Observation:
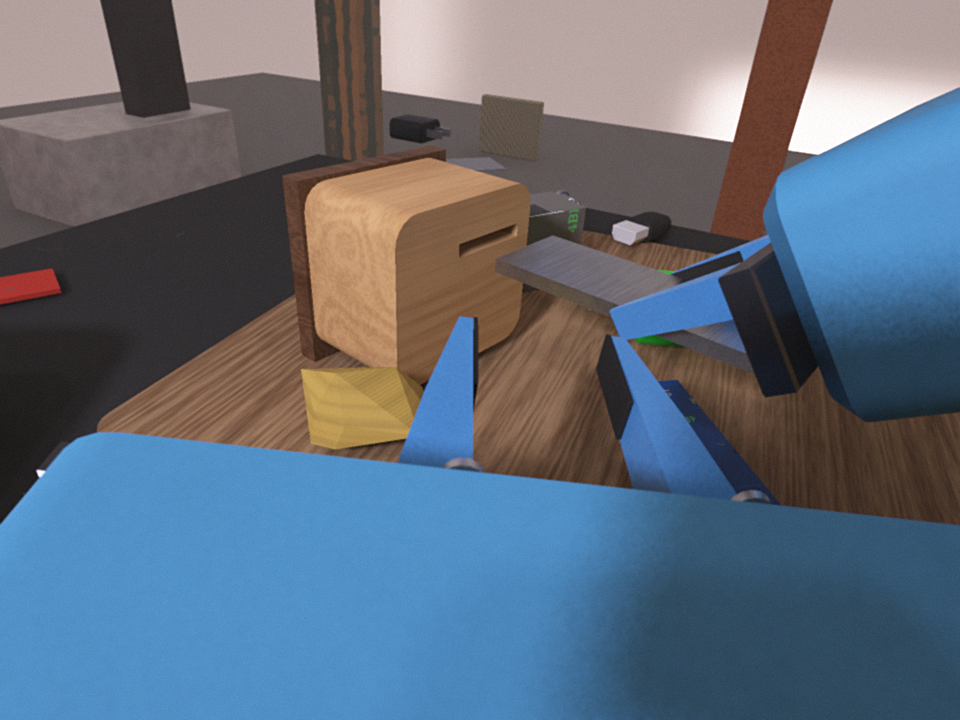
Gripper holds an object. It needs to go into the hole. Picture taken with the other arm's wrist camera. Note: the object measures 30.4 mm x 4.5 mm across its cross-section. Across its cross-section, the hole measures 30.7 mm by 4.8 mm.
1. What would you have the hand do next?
It's lined up and straight, so push it straight in.
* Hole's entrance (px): x=489, y=239
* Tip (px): x=524, y=252
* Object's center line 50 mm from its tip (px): x=663, y=302
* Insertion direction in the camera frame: [-0.75, -0.38, 0.54]
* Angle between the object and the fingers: 36.1°
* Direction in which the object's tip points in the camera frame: [-0.75, -0.38, 0.54]
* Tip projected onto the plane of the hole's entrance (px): x=489, y=240
